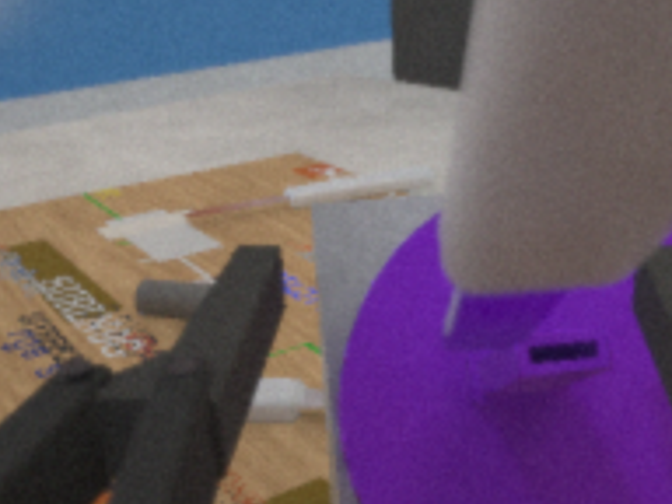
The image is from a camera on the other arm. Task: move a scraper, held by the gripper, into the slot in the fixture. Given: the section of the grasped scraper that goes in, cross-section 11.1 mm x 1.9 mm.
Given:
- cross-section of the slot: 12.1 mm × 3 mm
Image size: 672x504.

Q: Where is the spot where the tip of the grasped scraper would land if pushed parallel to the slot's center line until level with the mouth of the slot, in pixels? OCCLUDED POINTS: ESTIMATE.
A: [449, 369]
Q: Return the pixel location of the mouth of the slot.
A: [563, 352]
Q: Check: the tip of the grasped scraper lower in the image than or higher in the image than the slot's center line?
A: lower
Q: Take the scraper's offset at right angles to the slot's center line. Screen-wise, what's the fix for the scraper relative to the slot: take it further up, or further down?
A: Take it further up on the screen.
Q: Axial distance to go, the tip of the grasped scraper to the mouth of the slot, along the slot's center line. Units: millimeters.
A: 26 mm
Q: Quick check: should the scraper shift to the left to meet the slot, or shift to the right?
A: It should shift to the right.
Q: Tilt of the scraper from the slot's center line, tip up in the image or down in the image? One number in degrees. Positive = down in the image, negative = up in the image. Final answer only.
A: 1
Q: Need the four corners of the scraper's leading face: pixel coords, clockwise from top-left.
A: [454, 345], [503, 342], [504, 349], [454, 352]
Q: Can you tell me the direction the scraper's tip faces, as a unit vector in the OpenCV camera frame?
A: [-0.04, 0.24, 0.97]
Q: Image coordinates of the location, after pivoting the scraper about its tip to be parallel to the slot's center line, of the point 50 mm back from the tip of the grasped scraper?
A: [585, 266]
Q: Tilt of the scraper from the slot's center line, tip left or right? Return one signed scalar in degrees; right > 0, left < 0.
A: 6
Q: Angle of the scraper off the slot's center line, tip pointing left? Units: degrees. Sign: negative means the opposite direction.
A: -6
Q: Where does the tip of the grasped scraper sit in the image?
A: [479, 347]
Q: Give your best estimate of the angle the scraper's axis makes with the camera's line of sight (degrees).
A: 11°
